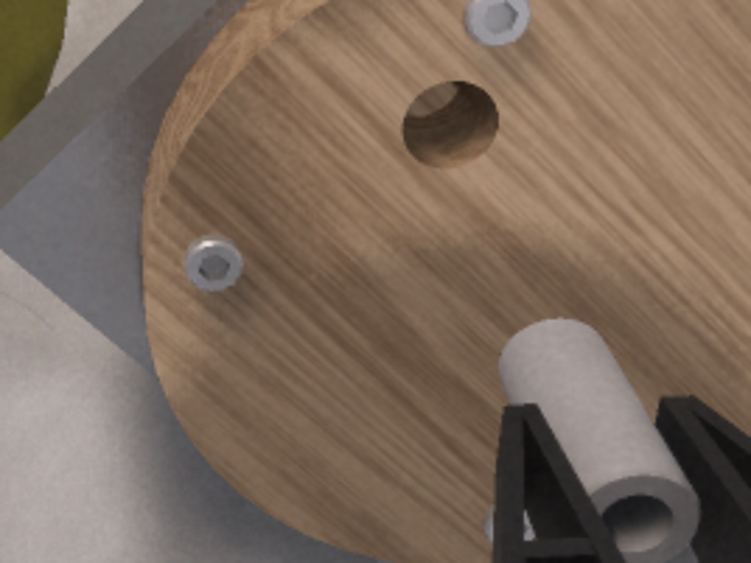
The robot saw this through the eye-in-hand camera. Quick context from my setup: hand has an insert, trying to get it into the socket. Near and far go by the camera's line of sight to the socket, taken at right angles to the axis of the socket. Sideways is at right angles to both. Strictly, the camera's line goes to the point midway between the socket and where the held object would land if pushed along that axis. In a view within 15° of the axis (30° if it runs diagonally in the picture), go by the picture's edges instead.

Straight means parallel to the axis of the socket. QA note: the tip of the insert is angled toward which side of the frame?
Right

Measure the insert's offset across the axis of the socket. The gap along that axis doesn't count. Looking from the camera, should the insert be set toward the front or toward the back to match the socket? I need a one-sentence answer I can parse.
It should be set toward the front.

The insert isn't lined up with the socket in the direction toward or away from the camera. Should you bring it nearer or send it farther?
Nearer
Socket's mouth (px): (450, 125)
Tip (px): (553, 364)
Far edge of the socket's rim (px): (472, 161)
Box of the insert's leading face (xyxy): [498, 318, 608, 408]
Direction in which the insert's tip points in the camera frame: [0.06, -0.42, 0.91]
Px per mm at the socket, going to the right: 9.4
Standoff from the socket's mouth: 28.6 mm
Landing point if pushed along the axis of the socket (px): (471, 225)
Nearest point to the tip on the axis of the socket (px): (530, 247)
